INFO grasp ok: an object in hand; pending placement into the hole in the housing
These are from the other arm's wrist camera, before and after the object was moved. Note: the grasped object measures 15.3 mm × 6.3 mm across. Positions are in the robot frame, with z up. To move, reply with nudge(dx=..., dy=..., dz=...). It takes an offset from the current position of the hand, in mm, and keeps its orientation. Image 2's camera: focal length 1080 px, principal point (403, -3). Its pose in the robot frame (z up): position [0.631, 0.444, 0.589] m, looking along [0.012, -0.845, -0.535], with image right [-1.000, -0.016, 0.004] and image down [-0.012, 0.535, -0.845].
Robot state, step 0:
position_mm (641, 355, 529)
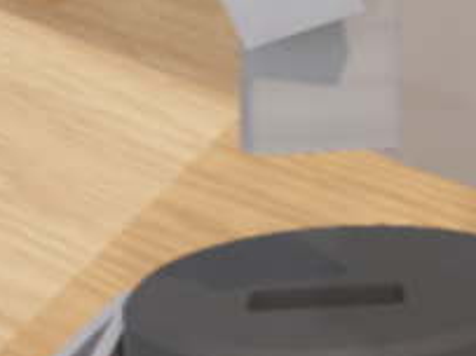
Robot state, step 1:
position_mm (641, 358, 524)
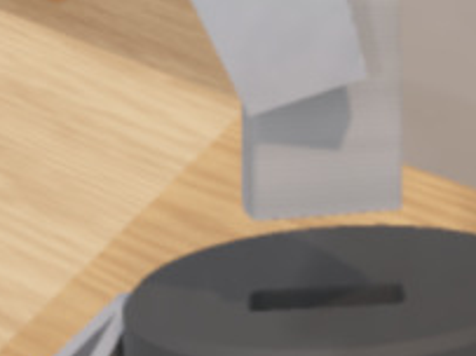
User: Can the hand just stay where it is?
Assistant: nudge(dx=0, dy=0, dz=0)

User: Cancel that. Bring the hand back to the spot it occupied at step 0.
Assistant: nudge(dx=0, dy=-3, dz=5)
